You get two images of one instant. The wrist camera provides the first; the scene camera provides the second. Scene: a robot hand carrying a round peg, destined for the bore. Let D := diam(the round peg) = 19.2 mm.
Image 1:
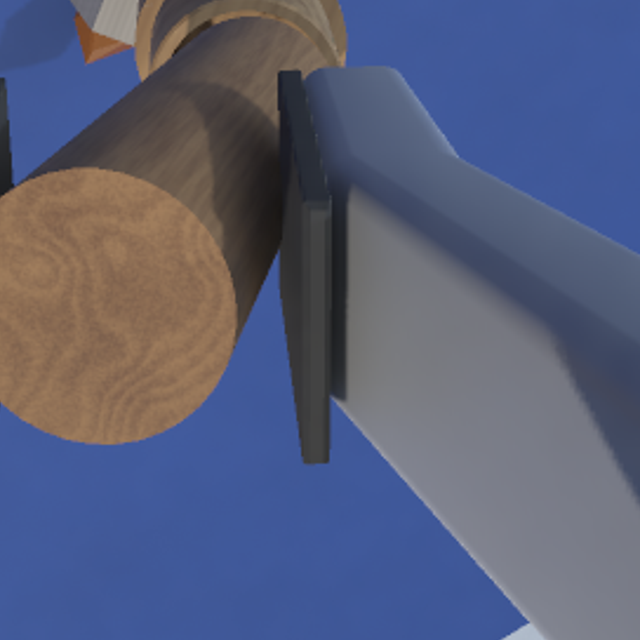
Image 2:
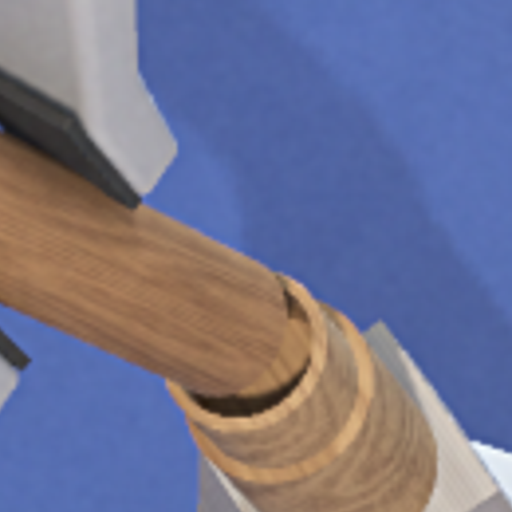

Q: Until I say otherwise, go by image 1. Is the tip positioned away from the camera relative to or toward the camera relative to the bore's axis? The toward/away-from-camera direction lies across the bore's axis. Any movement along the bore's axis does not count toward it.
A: Toward
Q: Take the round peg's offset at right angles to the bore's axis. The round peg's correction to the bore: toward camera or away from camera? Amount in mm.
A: Away from camera, 1.1 mm.
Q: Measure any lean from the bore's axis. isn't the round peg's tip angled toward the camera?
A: no
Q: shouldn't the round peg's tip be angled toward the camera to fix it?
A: yes
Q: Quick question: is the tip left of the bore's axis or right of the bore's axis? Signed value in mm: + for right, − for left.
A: 0.5
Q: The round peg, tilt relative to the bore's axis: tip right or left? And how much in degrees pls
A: Right, 10°
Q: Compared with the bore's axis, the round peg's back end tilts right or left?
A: Left
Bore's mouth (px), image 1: [246, 90]
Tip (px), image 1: [252, 100]
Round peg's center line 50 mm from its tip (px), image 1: [162, 219]
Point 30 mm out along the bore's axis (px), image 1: [259, 195]
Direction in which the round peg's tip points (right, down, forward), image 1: [0.12, -0.19, 0.97]
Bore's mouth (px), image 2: [243, 348]
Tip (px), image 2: [224, 326]
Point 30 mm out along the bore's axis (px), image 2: [174, 269]
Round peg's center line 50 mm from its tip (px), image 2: [14, 224]
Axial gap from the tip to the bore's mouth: 6.2 mm
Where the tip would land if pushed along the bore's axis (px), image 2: [238, 342]
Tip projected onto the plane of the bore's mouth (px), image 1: [250, 81]
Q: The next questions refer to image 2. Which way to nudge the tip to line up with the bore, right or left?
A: Right
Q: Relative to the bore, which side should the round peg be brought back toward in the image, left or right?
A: Right
